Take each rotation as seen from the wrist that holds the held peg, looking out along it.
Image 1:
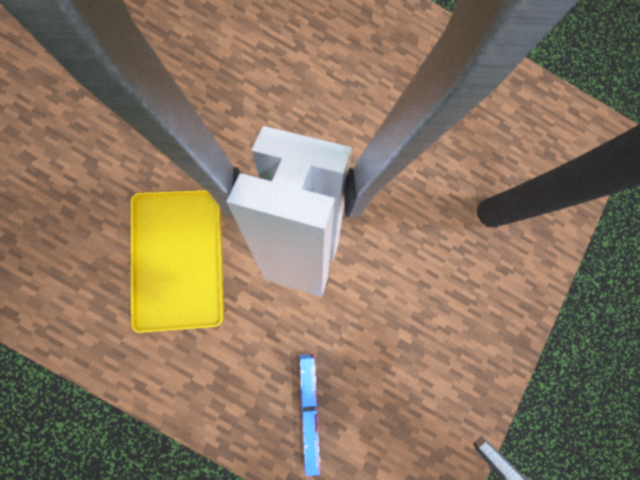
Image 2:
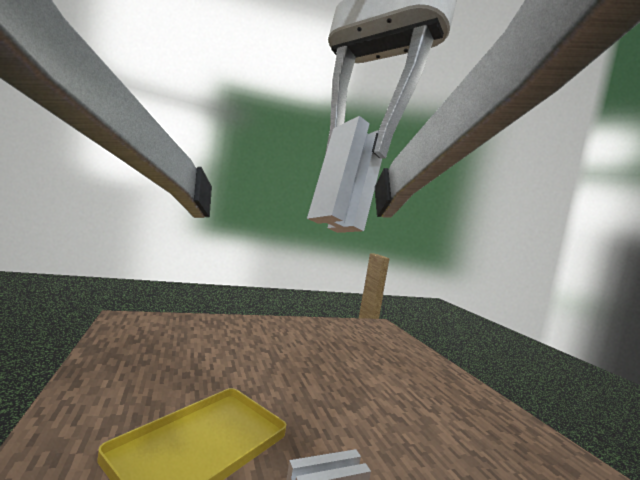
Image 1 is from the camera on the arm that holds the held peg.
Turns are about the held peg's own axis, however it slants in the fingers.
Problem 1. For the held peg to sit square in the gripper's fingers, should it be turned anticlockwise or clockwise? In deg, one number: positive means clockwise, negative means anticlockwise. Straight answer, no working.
-19.2
